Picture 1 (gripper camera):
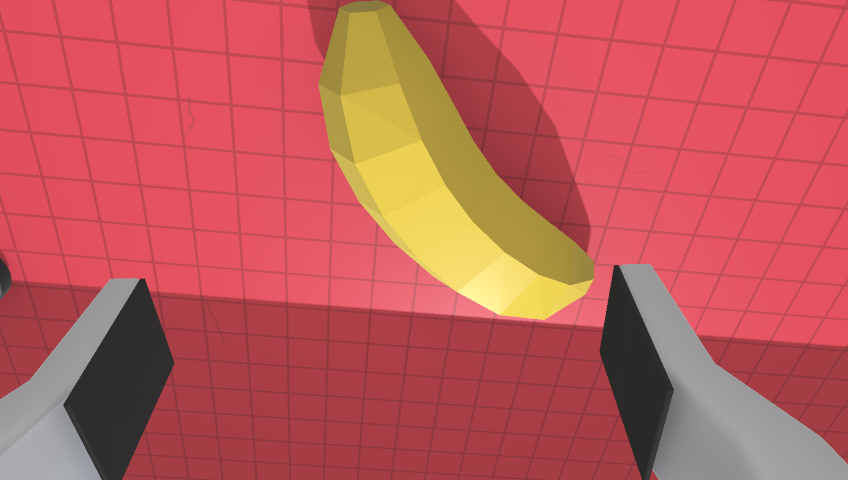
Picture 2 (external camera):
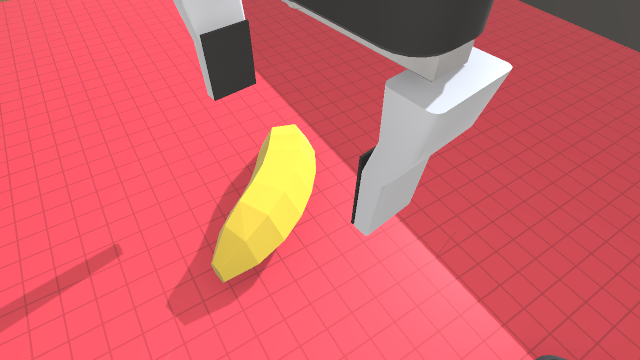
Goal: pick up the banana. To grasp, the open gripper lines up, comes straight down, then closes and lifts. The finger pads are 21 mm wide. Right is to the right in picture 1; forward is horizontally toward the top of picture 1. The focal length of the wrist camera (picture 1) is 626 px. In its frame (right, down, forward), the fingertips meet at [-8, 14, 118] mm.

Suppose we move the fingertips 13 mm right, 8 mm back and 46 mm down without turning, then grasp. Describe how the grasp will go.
It's held firmly, and lifts cleanly.

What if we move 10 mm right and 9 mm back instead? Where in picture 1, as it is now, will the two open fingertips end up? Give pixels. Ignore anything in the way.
[223, 357] and [650, 346]

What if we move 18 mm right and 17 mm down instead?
[271, 268] and [669, 257]

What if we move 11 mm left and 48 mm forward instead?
[8, 73] and [584, 54]
